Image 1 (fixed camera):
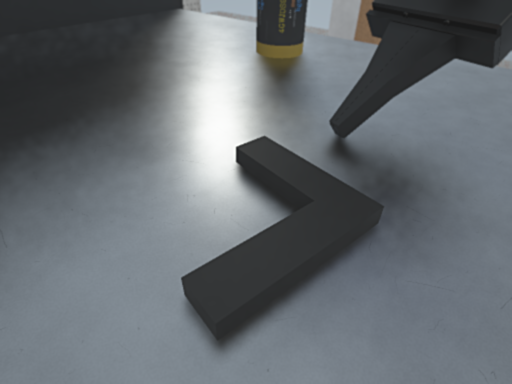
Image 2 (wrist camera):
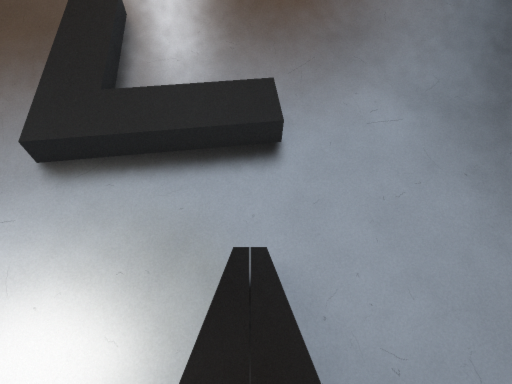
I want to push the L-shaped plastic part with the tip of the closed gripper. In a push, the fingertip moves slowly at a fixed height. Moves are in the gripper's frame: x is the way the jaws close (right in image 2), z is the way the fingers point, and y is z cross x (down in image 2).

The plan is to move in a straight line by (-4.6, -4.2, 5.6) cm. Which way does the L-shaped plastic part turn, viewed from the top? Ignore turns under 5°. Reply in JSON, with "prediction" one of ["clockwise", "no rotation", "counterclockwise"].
{"prediction": "no rotation"}
